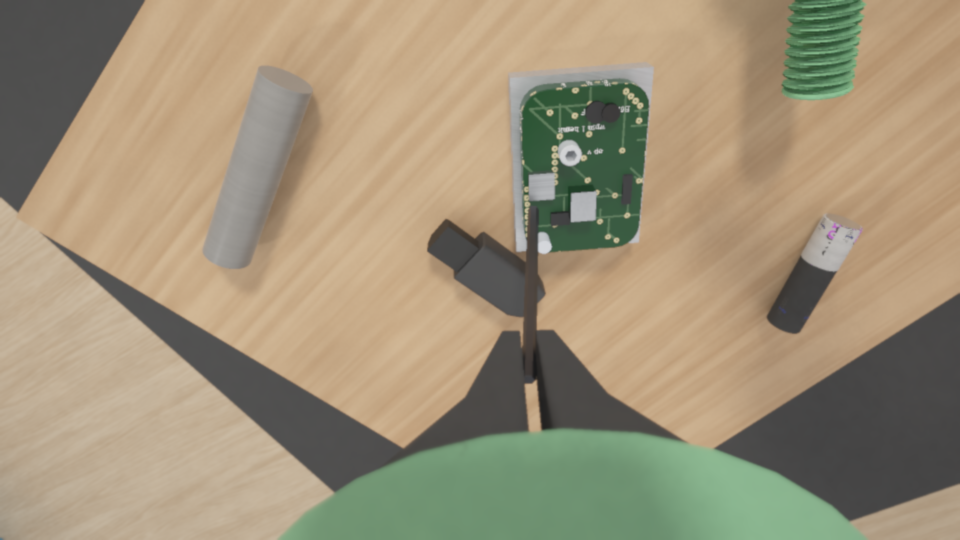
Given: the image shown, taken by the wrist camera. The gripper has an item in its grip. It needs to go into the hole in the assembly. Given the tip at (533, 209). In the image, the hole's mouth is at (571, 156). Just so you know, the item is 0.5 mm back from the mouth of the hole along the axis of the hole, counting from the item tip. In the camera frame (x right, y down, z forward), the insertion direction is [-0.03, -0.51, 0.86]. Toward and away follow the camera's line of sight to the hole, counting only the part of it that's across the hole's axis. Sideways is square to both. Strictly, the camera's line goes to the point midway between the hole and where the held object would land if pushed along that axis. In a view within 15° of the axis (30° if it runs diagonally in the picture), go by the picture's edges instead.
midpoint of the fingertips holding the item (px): (528, 353)
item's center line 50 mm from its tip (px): (530, 314)
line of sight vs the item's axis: 36°
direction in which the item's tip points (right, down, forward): [0.09, -0.67, 0.74]
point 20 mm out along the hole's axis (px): (582, 178)
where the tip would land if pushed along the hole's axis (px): (533, 208)

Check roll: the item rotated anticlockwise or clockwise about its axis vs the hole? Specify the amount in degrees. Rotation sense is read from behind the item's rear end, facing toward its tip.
clockwise, 1°

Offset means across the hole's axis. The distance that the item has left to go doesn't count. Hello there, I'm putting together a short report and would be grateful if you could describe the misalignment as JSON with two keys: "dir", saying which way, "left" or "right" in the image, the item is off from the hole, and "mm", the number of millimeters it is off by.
{"dir": "left", "mm": 18.0}

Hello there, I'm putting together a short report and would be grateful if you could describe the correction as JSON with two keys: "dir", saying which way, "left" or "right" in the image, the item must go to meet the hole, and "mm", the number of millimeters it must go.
{"dir": "right", "mm": 18.0}

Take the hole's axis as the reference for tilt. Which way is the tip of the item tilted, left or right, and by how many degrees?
Right, 11 degrees

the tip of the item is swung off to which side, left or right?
right

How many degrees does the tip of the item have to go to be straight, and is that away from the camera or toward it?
8°, away from the camera

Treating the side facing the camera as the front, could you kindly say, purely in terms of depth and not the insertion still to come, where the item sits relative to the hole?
Behind it
